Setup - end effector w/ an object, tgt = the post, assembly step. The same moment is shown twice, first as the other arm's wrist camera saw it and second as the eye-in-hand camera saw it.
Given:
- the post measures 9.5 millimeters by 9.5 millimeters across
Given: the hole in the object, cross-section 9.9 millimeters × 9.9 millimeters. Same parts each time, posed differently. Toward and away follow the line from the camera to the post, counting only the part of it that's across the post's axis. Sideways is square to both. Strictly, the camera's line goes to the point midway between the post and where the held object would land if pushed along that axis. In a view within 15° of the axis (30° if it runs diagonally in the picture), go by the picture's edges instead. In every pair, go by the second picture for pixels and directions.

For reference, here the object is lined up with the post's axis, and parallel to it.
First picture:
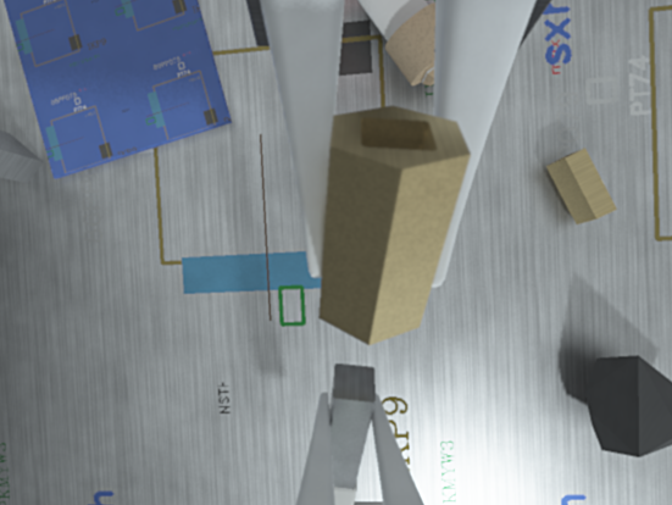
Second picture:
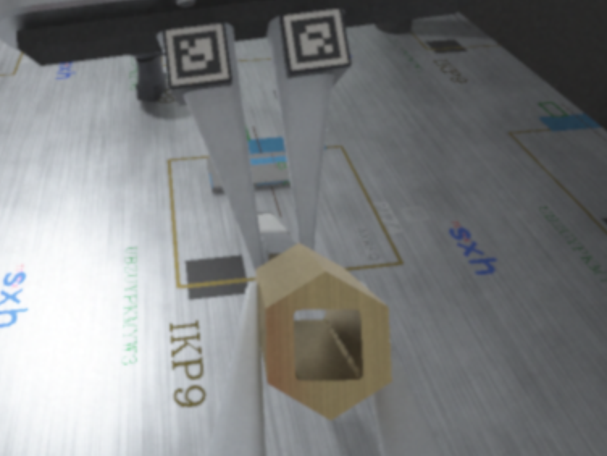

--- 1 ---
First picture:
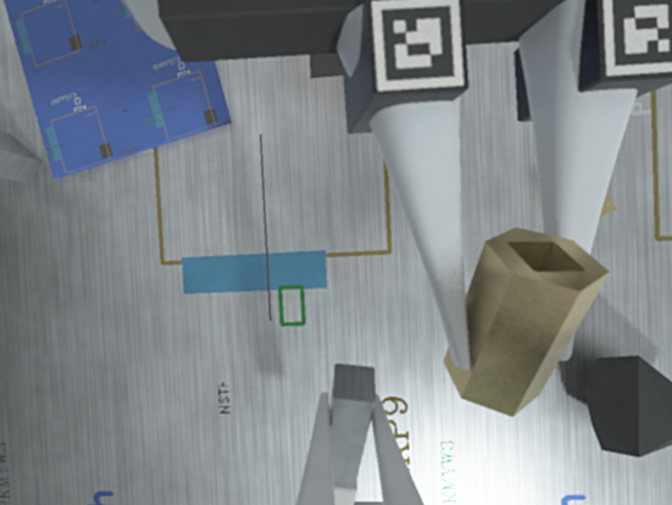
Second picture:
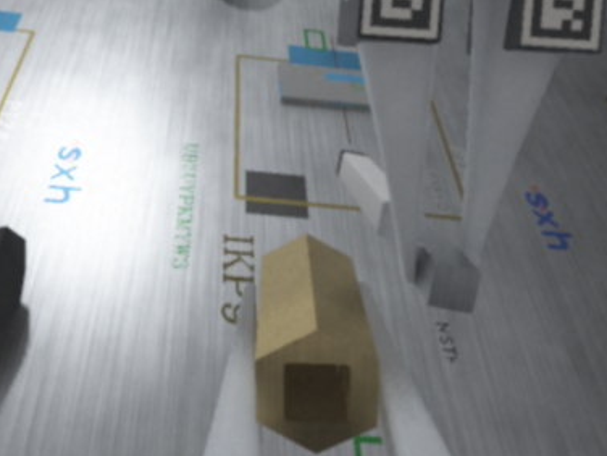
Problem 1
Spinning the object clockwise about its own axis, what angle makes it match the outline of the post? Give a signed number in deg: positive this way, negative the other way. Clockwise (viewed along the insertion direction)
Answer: +11.6
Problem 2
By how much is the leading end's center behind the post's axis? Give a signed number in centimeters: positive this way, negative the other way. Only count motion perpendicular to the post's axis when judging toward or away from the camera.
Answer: -1.62
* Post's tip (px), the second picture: x=454, y=288

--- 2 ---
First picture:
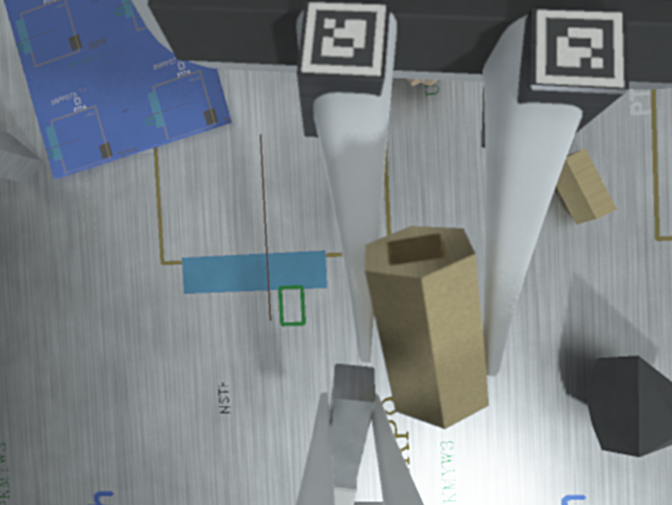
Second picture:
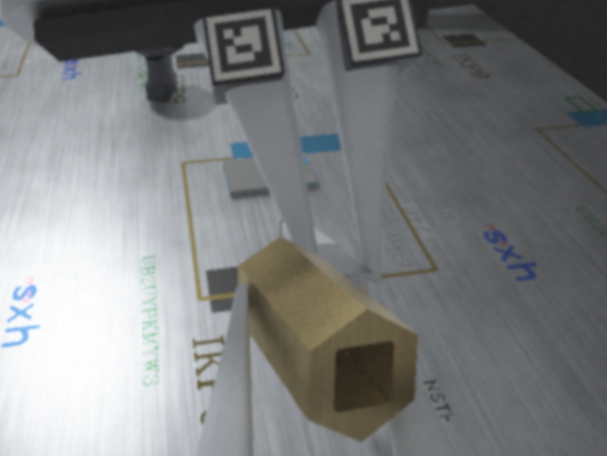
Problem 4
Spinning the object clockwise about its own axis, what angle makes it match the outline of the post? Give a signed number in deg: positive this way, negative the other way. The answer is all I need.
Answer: -0.8
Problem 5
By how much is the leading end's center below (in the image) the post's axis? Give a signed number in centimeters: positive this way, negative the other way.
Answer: -0.34
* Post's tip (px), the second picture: x=356, y=296

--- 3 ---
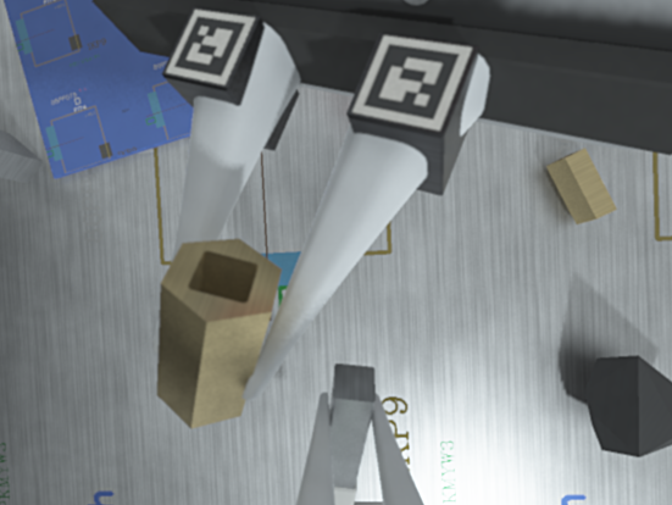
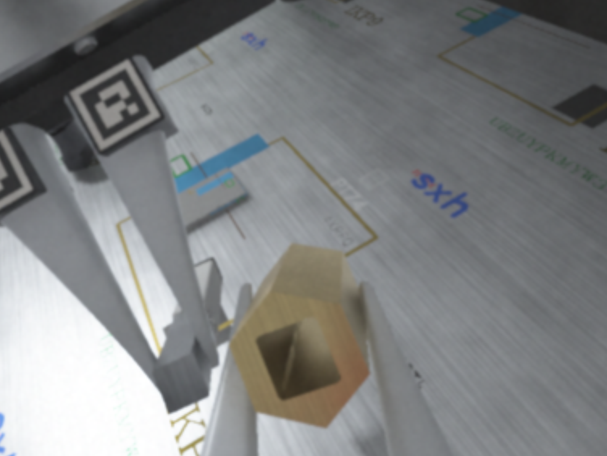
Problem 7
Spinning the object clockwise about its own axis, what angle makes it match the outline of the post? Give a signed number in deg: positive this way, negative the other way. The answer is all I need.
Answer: -1.1
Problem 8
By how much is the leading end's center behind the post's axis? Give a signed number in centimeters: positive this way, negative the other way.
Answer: -1.69
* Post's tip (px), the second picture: x=180, y=383

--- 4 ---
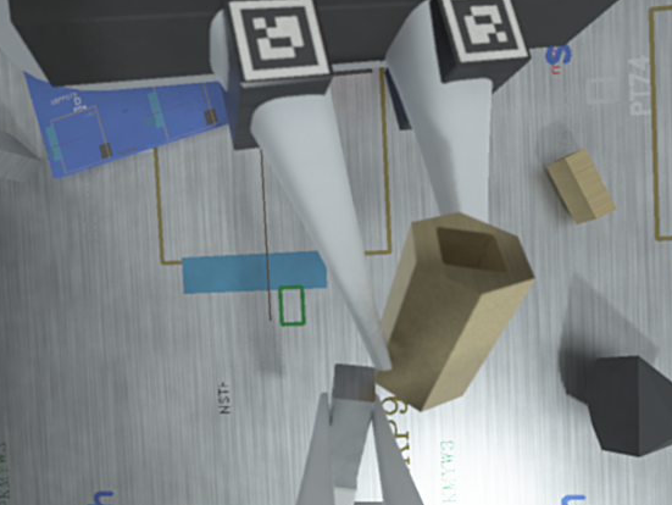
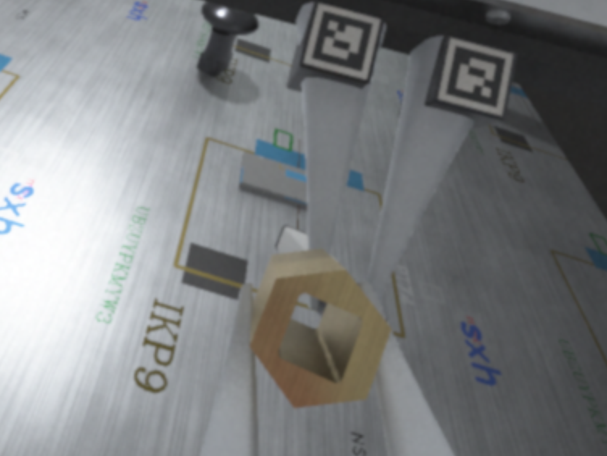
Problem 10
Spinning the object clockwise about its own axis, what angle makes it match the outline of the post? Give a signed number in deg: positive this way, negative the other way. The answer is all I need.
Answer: -0.9
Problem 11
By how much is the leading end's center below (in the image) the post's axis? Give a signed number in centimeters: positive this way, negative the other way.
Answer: -0.49
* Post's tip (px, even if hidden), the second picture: x=351, y=312

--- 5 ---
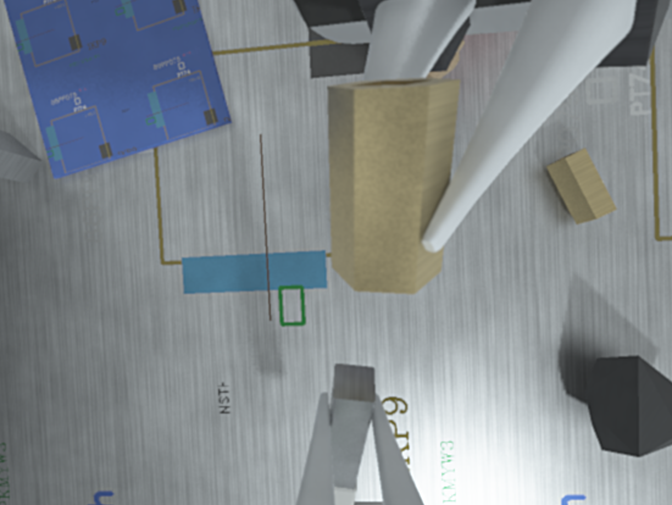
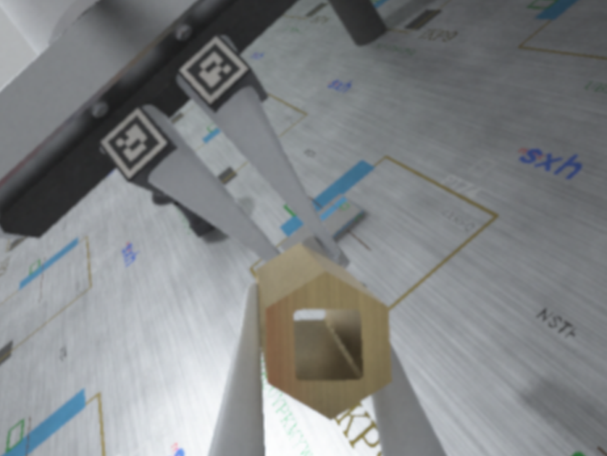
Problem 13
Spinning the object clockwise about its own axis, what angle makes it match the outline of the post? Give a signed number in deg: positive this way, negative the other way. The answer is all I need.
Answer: -34.7
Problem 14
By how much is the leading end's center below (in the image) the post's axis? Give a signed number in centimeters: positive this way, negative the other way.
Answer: +0.65
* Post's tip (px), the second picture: x=308, y=261
